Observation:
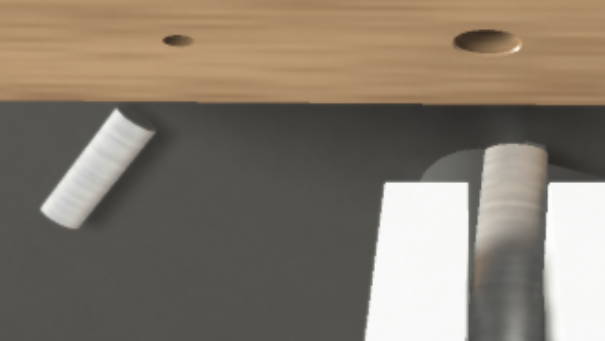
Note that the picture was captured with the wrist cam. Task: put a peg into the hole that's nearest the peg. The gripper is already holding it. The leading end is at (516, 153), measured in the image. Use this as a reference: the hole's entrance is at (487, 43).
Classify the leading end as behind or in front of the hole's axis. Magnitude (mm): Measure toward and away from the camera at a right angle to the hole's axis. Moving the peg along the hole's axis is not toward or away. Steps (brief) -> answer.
Leading end at (516, 153), hole at (487, 43)
Gap along the axis ≈ 8.9 mm
Pushed straight in, it lands at (515, 111)
Its miss has a component of 68.9 px away from the viewer
Scale that way ≈ 6.65 px/mm
Offset = 68.9 / 6.65 = 10.4 mm
Final answer: behind, 10.4 mm
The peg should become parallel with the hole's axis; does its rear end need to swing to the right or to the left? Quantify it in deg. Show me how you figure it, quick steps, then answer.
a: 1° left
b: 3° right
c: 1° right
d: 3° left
Leading end at (516, 153)
20 mm back along its center line: (509, 269)
If it were straight, that would be at (519, 269)
The difference has a component of 10.4 px to the left
At about 9.44 px/mm, that's 10.4 / 9.44 = 1.1 mm
Its rear end leans asin(1.1 / 20) = 3° that way, so its leading end points to the right
Final answer: b
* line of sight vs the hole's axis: 31°
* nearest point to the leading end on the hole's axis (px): (486, 83)
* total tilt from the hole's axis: 3°
